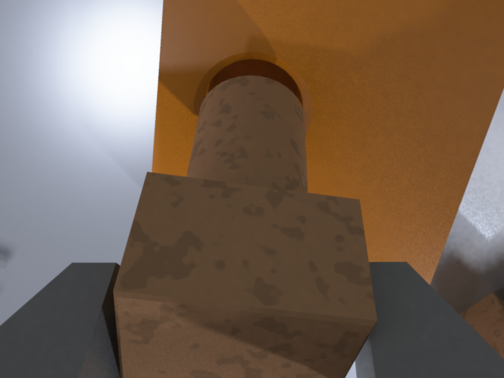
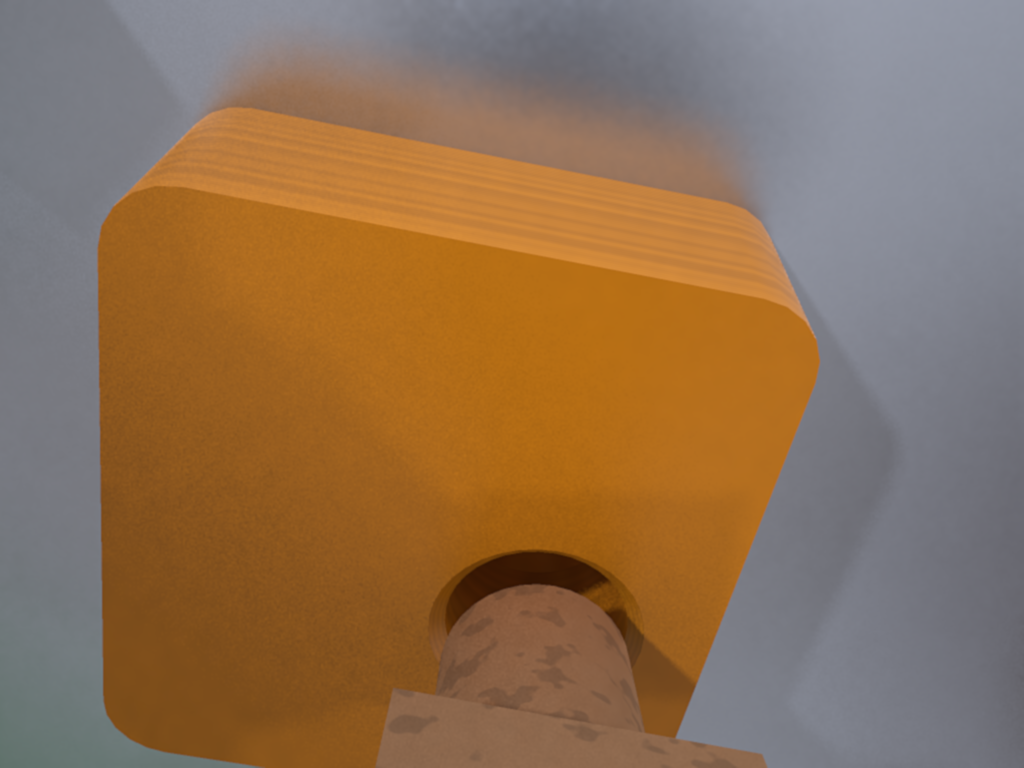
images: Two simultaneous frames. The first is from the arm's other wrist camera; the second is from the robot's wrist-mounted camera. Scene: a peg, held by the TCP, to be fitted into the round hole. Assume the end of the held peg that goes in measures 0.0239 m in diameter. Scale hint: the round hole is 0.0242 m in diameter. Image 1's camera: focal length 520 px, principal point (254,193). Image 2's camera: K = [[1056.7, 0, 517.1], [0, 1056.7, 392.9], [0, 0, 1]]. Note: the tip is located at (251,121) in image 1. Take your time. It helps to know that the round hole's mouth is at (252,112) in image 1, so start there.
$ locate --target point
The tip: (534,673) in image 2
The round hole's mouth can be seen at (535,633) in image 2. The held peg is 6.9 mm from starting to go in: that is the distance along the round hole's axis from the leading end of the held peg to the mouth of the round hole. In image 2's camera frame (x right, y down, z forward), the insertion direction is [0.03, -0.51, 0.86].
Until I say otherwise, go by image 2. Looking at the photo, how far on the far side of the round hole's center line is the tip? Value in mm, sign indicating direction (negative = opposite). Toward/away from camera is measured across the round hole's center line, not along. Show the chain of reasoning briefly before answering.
Image 2: tip at (534,673), round hole at (535,633)
Image 1: tip at (251,121), round hole at (252,112)
Let g be the gap along the axis, d the offset away from image 2's camera, and s the offset to the right in image 2
s ≈ 0.0 mm
In image 2 it looks 4.8 mm out along the axis: 0.69 g + 0.72 d = 4.8
In image 1 it looks 2.1 mm out along the axis: 0.31 g - 0.94 d + 0.12 s = 2.1
Solving: g = 6.9 mm, d = 0.0 mm
Answer: 0.0

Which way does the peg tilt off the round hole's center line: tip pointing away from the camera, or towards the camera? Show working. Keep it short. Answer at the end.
If it were straight, the peg would be seen about 46° from end-on
It's seen about 28° from end-on
Its back end leans 46 - 28 = 18° towards the camera, so its tip points away from the camera
Answer: Away

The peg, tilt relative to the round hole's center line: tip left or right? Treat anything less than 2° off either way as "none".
none

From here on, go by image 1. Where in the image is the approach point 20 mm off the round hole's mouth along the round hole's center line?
(249,142)

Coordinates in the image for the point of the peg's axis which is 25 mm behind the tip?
(245,199)

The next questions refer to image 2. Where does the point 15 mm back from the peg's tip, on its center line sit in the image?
(536,739)

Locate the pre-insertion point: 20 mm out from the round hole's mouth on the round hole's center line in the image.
(532,757)

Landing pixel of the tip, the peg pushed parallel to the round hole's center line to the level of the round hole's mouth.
(535,634)

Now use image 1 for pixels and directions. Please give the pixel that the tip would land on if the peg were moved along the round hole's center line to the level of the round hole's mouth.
(252,112)
